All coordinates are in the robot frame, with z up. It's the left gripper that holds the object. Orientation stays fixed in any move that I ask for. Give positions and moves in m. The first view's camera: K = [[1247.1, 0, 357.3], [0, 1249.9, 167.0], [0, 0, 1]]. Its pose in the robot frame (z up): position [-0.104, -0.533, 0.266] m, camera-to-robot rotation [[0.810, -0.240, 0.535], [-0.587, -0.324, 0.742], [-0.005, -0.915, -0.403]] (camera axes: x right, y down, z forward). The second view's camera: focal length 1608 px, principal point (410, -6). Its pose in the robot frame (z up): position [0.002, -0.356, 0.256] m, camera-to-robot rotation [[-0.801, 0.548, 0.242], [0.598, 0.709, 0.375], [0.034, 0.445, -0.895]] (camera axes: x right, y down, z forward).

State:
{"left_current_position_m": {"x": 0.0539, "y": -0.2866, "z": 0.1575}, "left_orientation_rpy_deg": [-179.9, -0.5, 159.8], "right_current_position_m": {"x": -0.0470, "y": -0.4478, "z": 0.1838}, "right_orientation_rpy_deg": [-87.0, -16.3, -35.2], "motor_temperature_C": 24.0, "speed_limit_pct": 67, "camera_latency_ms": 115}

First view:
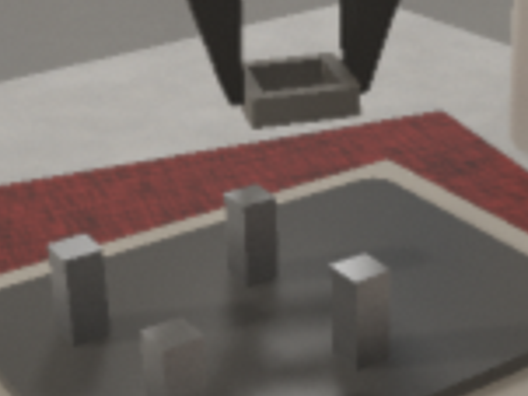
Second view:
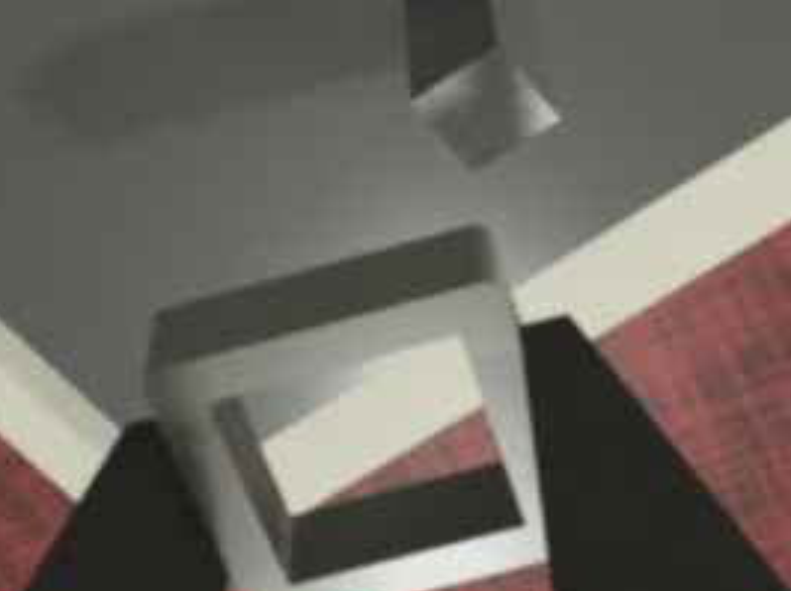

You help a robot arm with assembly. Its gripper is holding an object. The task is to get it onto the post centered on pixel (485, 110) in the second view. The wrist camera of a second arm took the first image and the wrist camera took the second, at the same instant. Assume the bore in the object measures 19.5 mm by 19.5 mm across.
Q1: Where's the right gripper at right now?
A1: {"x": -0.0470, "y": -0.4478, "z": 0.1838}

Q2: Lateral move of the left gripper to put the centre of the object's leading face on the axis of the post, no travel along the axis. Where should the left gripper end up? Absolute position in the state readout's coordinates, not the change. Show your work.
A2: Now at {"x": 0.0539, "y": -0.2866, "z": 0.1575}
Move by {"x": -0.0180, "y": -0.0067, "z": 0.0000}
x: 0.0539 - 0.0180 = 0.0359
y: -0.2866 - 0.0067 = -0.2933
z: 0.1575 + 0.0000 = 0.1575
Final answer: {"x": 0.0359, "y": -0.2933, "z": 0.1575}

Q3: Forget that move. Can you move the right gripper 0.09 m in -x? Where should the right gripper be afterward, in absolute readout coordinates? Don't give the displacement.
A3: {"x": -0.1370, "y": -0.4478, "z": 0.1838}
